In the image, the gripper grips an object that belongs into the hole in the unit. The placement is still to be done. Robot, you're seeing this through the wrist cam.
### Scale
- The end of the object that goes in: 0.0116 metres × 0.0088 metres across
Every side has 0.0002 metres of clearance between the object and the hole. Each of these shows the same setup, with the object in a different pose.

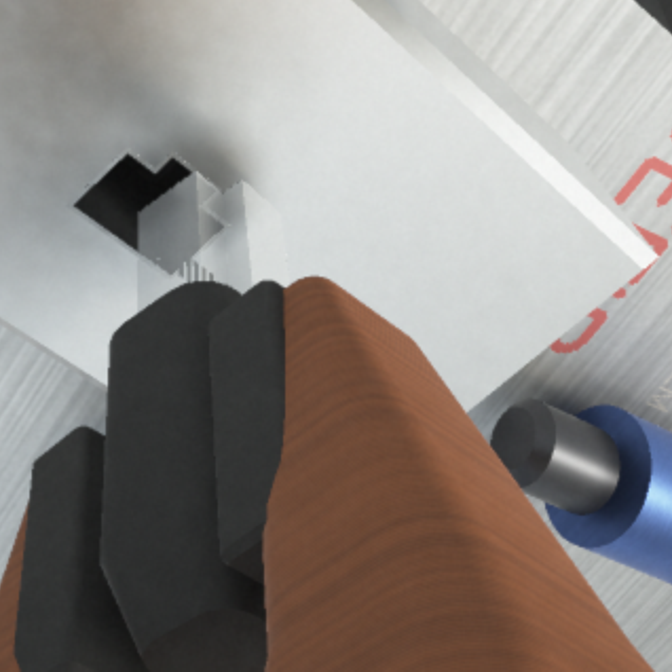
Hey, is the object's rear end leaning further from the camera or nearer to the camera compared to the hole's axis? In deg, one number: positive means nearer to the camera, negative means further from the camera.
-4
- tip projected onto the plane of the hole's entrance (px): [207, 207]

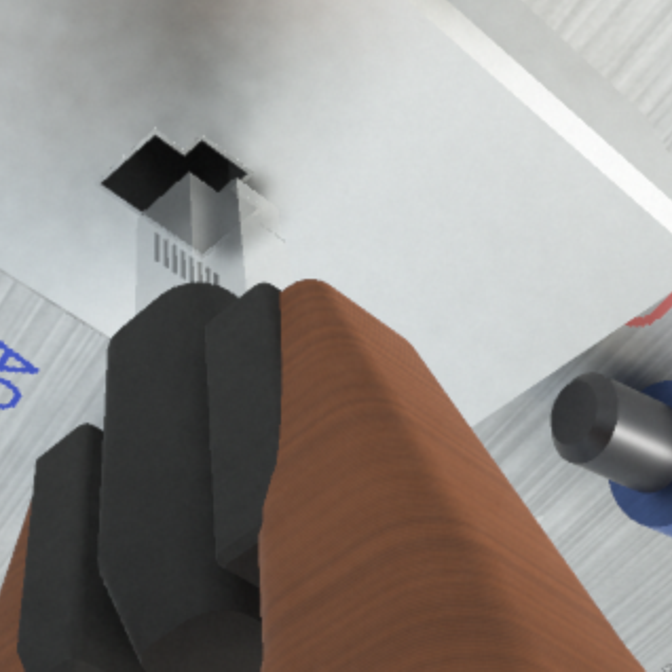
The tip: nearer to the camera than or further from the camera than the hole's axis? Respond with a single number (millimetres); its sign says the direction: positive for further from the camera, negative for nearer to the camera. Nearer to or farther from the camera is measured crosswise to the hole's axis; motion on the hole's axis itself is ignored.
2.8
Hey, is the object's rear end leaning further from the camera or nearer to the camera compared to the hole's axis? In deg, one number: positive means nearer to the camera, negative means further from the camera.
0
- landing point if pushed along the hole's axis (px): [212, 219]

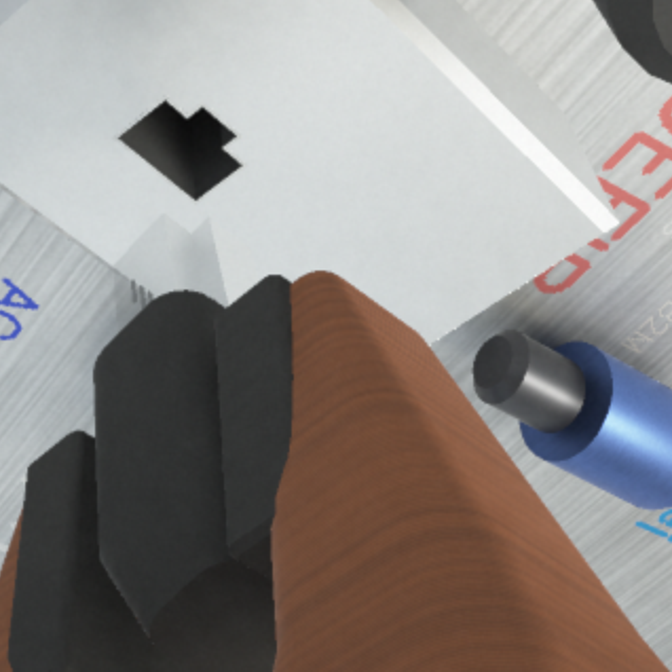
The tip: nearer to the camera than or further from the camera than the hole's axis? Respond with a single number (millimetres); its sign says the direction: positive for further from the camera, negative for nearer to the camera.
-4.0
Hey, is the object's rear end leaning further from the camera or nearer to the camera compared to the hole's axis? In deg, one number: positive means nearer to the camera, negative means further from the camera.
11
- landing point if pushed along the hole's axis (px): [182, 120]

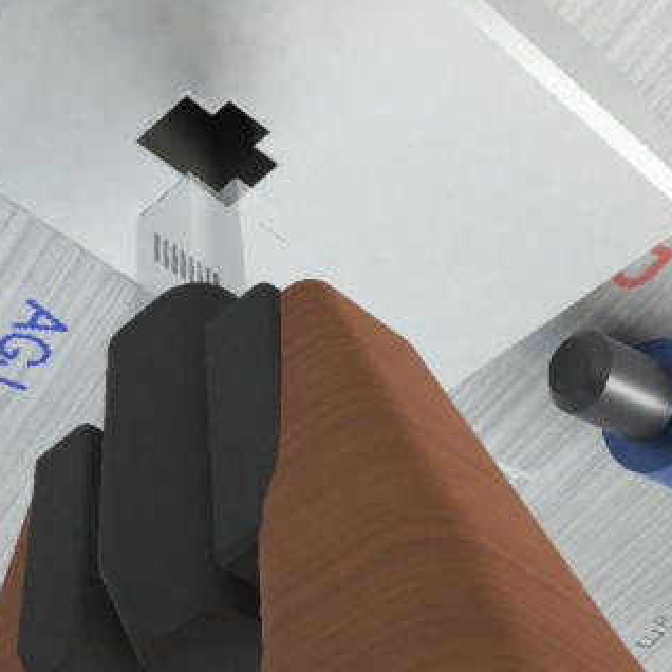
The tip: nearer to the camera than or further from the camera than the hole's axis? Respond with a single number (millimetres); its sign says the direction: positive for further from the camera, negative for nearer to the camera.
0.0
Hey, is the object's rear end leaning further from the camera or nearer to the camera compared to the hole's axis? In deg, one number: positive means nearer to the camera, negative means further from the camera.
0
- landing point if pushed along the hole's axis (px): [207, 152]

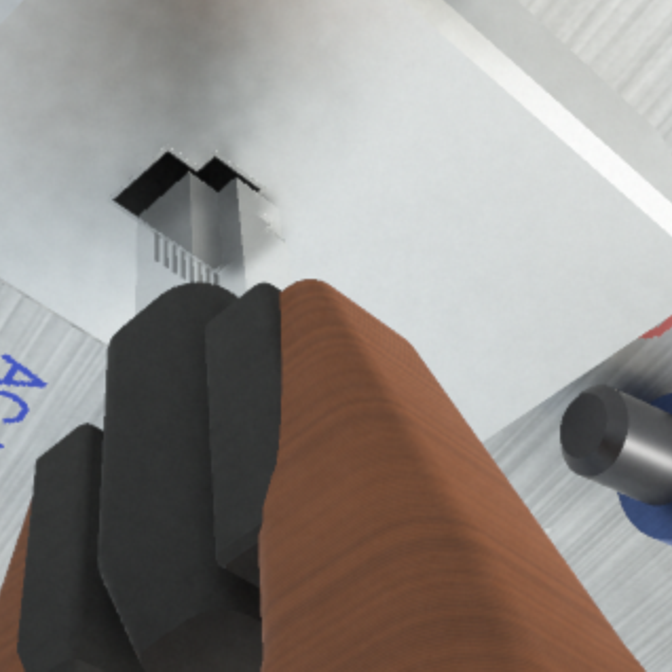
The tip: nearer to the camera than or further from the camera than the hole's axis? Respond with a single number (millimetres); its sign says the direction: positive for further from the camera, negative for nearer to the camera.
1.8
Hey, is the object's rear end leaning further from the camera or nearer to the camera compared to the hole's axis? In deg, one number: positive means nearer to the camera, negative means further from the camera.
0
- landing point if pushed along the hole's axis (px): [212, 227]

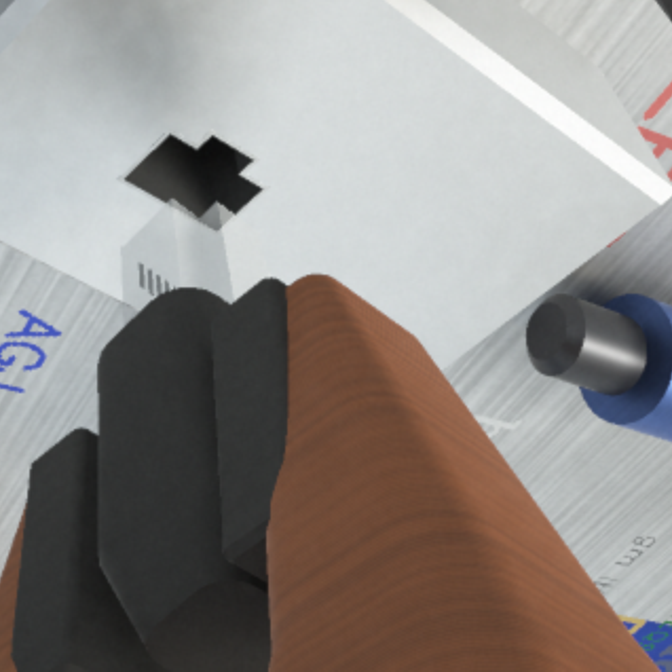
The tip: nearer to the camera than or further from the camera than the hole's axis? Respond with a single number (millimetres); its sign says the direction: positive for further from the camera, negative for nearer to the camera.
-2.1
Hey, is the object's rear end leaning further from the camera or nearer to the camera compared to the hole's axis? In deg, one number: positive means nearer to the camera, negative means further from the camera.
11
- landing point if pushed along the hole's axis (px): [182, 169]

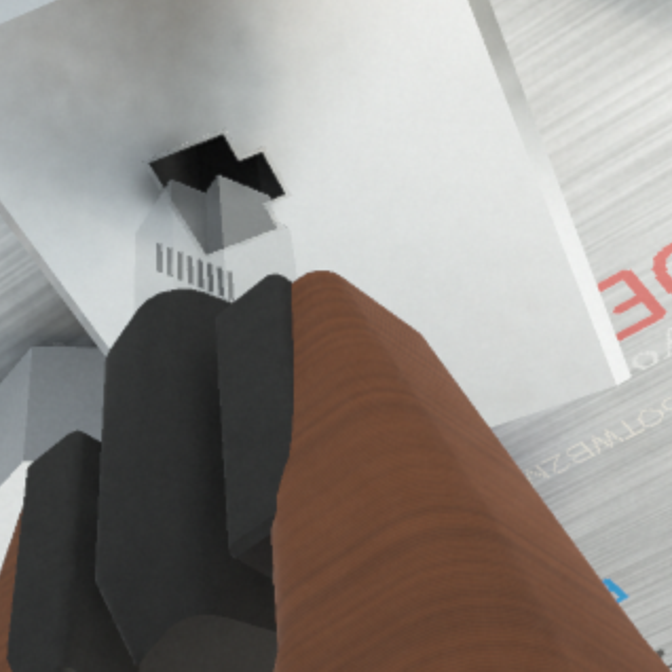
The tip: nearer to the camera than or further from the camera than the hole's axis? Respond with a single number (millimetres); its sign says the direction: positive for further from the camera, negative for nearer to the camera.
1.7
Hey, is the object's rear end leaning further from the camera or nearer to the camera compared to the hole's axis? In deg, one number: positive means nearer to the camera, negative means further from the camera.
2
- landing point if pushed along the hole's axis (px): [210, 210]

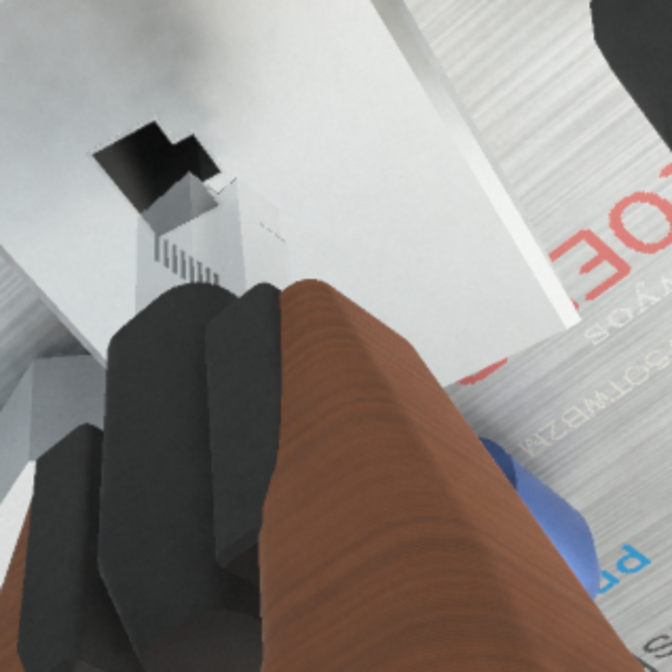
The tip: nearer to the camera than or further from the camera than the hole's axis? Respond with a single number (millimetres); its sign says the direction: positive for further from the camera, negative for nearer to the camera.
-2.7
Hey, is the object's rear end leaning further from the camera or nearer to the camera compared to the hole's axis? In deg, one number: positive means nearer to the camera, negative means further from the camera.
-2
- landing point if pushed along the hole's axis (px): [201, 151]
